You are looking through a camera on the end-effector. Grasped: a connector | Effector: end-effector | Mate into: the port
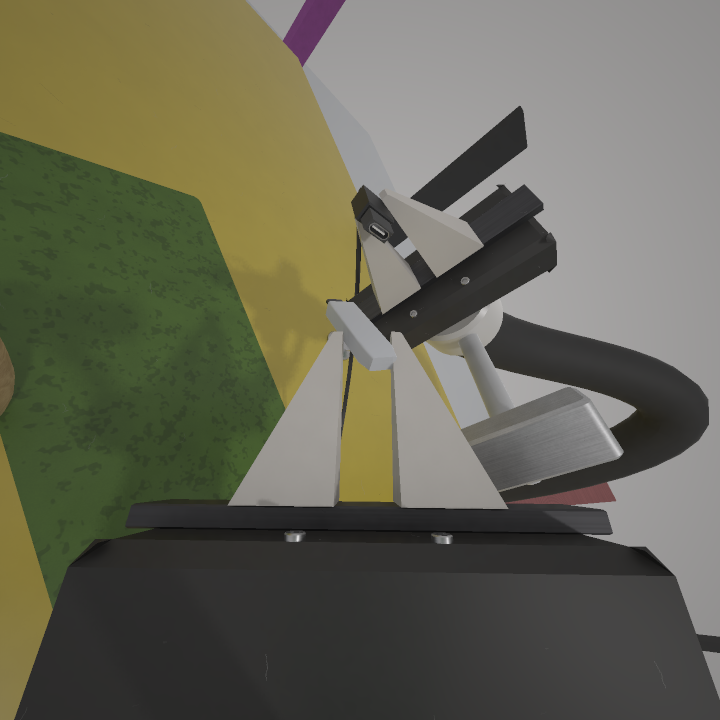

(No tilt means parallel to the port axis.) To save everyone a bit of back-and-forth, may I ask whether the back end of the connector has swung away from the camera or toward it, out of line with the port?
Toward

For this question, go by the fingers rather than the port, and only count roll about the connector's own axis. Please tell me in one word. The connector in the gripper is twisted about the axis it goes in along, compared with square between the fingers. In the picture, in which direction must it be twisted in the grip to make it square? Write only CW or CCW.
CCW

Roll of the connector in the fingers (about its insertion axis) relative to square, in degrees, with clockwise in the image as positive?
16°

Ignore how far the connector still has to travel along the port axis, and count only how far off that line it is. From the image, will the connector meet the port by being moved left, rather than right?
No

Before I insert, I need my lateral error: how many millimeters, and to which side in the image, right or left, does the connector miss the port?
26 mm, left

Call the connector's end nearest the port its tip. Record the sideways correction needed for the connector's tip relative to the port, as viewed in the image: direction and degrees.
Right, 19°

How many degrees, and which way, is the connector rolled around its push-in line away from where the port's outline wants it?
19° counterclockwise.

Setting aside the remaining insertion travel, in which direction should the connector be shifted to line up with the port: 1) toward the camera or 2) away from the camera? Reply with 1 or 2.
1
